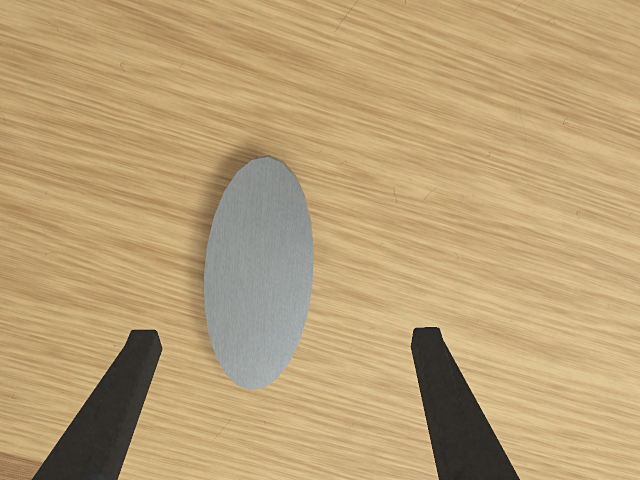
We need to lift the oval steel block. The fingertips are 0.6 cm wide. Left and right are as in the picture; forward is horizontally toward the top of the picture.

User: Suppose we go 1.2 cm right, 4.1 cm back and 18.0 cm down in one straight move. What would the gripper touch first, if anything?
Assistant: Nothing
